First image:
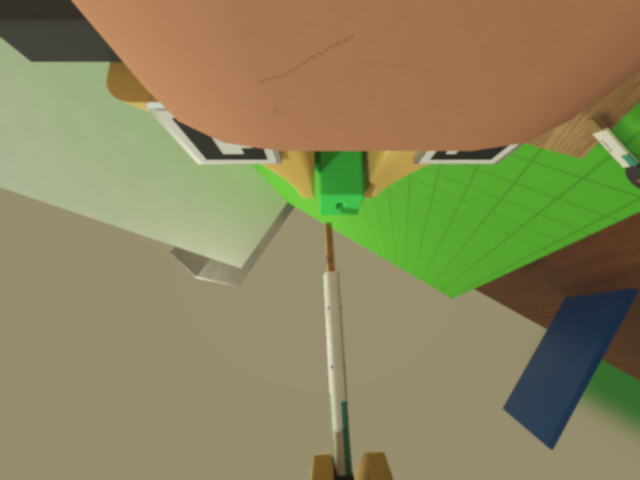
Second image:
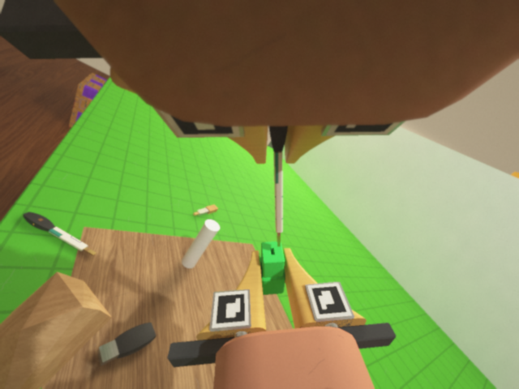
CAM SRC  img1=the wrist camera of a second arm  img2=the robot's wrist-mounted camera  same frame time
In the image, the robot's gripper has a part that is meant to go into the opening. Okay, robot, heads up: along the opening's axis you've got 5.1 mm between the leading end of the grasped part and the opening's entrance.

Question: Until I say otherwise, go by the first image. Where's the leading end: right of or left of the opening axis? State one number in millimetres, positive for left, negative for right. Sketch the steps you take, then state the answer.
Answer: Leading end at (327, 224), opening at (340, 206)
Gap along the axis ≈ 5.1 mm
Pushed straight in, it lands at (327, 207)
Its miss has a component of 12.5 px left
Scale that way ≈ 3.59 px/mm
Offset = 12.5 / 3.59 = 3.5 mm
Answer: 3.5
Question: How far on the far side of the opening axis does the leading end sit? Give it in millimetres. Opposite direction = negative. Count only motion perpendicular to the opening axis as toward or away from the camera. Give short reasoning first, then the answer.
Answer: The first image: leading end at (327, 224), opening at (340, 206)
The second image: leading end at (278, 243), opening at (272, 251)
Let g be the gap along the axis, d the offset away from the first image's camera, and s the offset to the right in the first image
s ≈ -3.5 mm
In the first image it looks 4.8 mm out along the axis: 0.92 g + 0.38 d + 0.01 s = 4.8
In the second image it looks 4.0 mm out along the axis: 0.61 g + 0.78 d - 0.17 s = 4.0
Solving: g = 5.1 mm, d = 0.4 mm
Answer: 0.4
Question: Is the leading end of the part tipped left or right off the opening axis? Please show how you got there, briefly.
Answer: Leading end at (327, 224)
50 mm back along its center line: (340, 434)
If it were straight, that would be at (329, 436)
The difference has a component of 10.7 px right
At about 4.44 px/mm, that's 10.7 / 4.44 = 2.4 mm
Its back end leans asin(2.4 / 50) = 3° that way, so its leading end points left
Answer: Left
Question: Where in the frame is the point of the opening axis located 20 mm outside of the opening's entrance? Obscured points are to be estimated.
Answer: (341, 278)
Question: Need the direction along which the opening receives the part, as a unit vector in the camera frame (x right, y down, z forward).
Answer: [0.00, -0.97, 0.26]
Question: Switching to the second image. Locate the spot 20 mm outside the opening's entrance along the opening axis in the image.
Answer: (273, 225)
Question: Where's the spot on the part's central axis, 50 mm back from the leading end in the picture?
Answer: (277, 160)
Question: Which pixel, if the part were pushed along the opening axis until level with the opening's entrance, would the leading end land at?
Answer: (278, 249)
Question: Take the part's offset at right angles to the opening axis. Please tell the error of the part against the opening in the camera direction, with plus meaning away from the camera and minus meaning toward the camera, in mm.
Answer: +1.2 mm
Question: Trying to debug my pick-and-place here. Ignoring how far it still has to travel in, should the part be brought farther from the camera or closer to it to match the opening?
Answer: Closer
